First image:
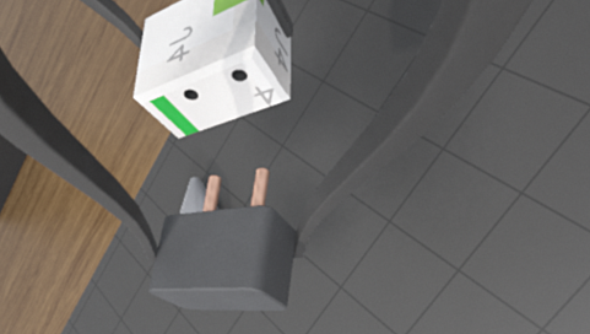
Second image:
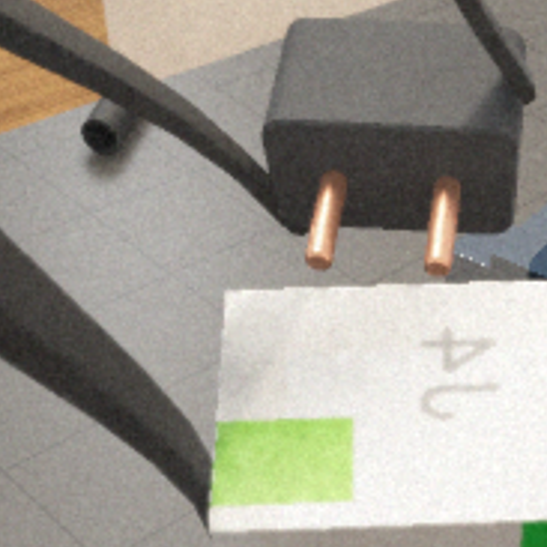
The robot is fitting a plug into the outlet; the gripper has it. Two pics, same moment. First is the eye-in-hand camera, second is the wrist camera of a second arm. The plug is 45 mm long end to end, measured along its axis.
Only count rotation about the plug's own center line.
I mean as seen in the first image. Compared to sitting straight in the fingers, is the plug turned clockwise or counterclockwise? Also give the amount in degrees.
counterclockwise, 31 degrees
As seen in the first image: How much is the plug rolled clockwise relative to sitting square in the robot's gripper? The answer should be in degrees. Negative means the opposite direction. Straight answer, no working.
-31
